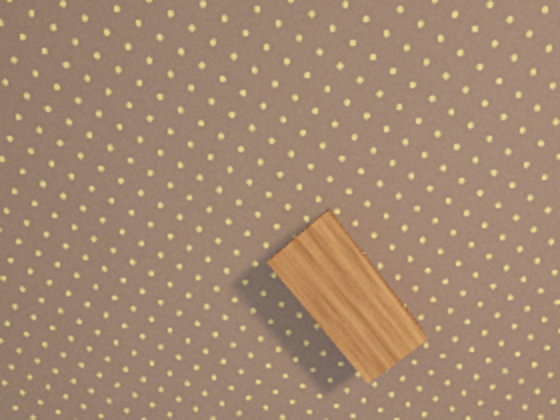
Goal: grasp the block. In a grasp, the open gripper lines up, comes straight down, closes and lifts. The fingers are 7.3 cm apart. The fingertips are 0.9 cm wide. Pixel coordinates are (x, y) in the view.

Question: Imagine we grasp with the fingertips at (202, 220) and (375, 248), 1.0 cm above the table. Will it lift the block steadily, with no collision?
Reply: No.
